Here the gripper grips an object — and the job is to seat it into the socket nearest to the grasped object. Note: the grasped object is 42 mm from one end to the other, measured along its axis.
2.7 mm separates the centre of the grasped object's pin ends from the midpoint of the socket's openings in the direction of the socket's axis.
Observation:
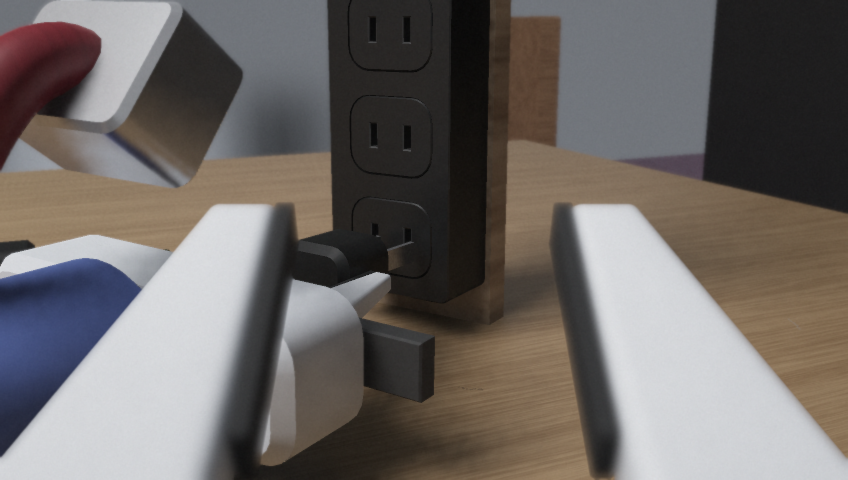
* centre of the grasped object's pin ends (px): (395, 248)
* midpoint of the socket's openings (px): (390, 237)
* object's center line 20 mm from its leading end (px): (357, 261)
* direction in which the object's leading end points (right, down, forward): [0.54, -0.18, 0.82]
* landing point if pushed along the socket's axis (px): (400, 246)
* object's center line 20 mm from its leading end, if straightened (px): (358, 262)

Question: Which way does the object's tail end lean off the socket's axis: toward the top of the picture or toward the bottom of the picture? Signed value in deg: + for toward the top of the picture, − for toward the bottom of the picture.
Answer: 1.2

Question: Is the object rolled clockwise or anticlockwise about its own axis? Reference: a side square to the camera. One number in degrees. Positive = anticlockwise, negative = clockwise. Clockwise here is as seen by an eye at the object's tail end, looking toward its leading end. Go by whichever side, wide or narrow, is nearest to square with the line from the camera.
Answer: -24.2

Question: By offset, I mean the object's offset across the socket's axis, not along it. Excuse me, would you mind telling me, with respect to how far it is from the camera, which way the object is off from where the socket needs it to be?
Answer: Too near the camera

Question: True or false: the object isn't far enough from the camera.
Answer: True
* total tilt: 1.2 degrees
